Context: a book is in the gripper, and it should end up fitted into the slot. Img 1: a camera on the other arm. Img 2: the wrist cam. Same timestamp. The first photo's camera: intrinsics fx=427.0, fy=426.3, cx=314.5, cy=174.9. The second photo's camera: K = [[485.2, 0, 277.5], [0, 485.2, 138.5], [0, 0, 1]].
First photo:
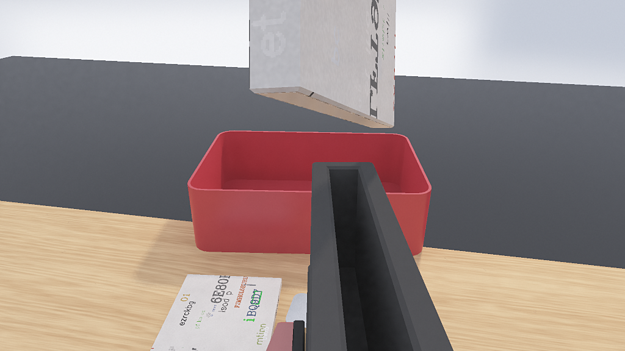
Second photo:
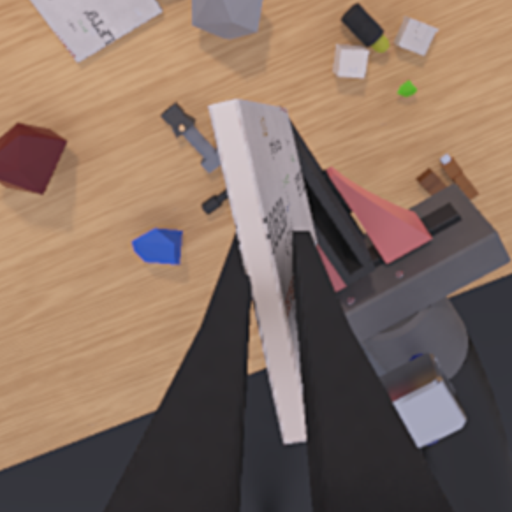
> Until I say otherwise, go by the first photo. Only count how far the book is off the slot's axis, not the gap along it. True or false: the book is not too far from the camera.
False

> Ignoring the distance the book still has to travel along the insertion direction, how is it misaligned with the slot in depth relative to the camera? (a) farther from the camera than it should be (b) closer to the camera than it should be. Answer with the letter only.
a

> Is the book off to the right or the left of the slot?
It's off to the left.

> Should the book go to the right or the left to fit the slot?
It should go to the right.

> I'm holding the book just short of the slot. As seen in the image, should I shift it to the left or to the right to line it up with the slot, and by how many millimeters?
To the right, 2.2 mm

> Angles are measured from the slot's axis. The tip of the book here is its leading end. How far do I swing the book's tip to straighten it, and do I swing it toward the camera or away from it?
16°, away from the camera

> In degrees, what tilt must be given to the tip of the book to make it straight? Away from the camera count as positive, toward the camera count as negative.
+16°

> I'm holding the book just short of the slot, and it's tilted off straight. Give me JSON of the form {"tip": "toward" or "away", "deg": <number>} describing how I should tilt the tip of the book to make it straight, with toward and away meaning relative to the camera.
{"tip": "away", "deg": 16}
